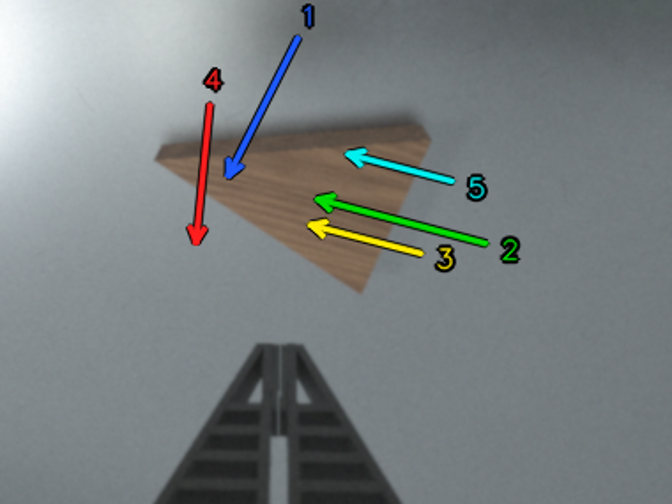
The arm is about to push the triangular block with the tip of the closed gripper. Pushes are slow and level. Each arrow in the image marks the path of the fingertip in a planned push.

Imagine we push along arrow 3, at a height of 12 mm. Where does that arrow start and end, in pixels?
From (420, 253) to (310, 225)

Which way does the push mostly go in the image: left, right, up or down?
left

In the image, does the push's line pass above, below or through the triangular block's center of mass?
Below it

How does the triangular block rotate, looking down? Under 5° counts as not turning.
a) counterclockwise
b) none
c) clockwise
c
